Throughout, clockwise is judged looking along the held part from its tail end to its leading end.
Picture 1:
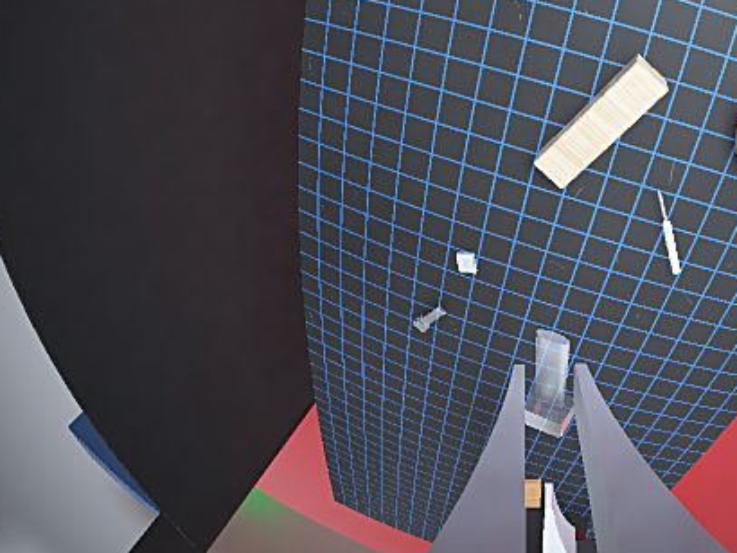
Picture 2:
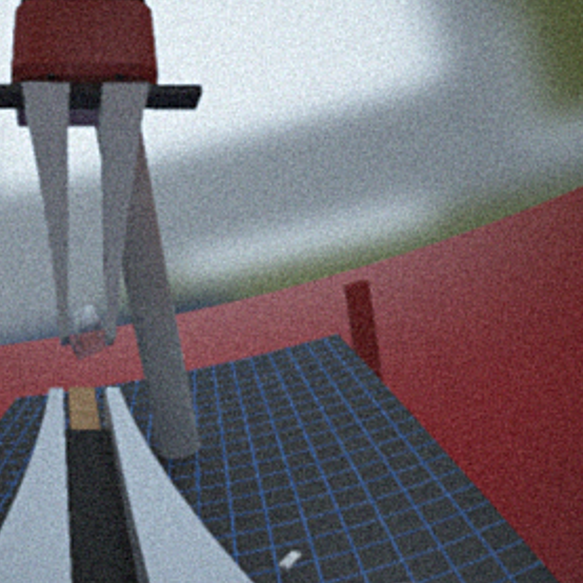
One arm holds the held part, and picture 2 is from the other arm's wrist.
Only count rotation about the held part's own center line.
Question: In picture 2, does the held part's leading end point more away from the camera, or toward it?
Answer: toward

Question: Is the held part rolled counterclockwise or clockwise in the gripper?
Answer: clockwise
